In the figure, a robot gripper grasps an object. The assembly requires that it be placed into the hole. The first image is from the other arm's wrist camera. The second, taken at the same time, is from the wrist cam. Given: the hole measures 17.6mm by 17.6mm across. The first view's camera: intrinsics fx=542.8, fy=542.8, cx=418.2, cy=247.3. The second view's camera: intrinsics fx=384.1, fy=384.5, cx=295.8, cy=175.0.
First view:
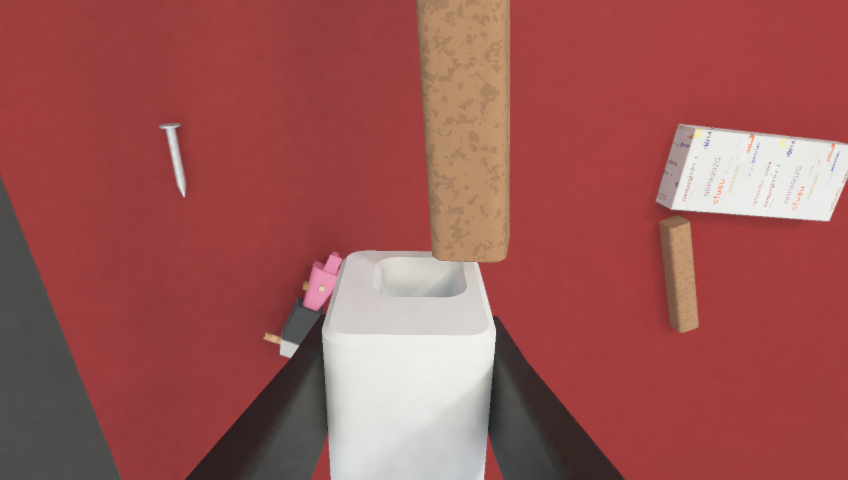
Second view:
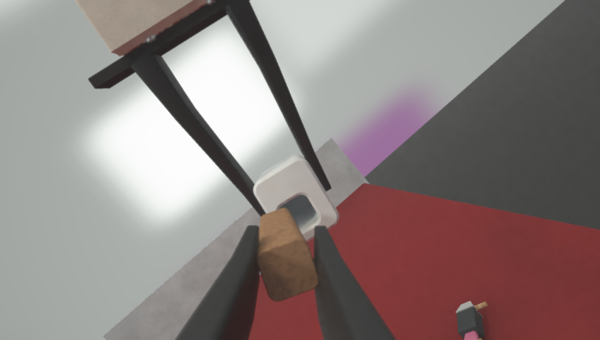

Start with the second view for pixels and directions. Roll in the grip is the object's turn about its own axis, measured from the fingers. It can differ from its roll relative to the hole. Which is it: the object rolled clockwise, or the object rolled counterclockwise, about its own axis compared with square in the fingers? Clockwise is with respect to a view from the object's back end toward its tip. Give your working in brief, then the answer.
Across its tip, its midline runs from (263, 230) to (292, 220)
Square in the fingers, that would run from (262, 225) to (293, 225)
So it's rolled about 19° counterclockwise
Answer: counterclockwise

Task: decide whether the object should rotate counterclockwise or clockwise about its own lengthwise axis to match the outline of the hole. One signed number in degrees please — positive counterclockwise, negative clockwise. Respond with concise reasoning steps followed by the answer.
Across its tip, its midline runs from (263, 230) to (292, 220)
Matched to the hole, that would run from (265, 233) to (291, 217)
So it's rolled about 13° clockwise
Answer: 13

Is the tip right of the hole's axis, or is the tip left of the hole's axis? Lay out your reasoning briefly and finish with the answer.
Tip at (278, 225), hole at (298, 214)
Gap along the axis ≈ 8.2 mm
Pushed straight in, it lands at (278, 221)
Its miss has a component of 20.1 px left
Scale that way ≈ 1.89 px/mm
Offset = 20.1 / 1.89 = 10.6 mm
Answer: left

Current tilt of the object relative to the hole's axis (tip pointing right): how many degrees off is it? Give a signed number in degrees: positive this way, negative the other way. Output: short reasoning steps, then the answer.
Tip at (278, 225)
50 mm back along its center line: (282, 245)
If it were straight, that would be at (275, 255)
The difference has a component of 6.8 px right
At about 2.65 px/mm, that's 6.8 / 2.65 = 2.6 mm
Its back end leans asin(2.6 / 50) = 3° that way, so its tip points left
Answer: -3

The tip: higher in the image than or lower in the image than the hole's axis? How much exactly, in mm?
lower, 3.8 mm

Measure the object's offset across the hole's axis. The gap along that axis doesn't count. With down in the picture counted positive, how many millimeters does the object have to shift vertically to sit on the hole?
-3.8 mm

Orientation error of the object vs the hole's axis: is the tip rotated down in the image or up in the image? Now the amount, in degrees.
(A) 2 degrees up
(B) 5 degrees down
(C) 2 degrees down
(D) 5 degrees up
B
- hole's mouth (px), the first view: (419, 275)
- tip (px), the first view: (471, 246)
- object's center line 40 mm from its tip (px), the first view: (465, 49)
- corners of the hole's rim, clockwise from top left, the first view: (382, 259), (455, 260), (461, 294), (378, 293)
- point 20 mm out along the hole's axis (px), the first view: (421, 189)
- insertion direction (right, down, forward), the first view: [-0.02, 0.92, 0.39]
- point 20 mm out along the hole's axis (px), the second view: (300, 223)
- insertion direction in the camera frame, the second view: [-0.03, -0.10, 0.99]
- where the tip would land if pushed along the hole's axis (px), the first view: (469, 280)

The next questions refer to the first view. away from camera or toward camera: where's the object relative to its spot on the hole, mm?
toward camera, 1.5 mm
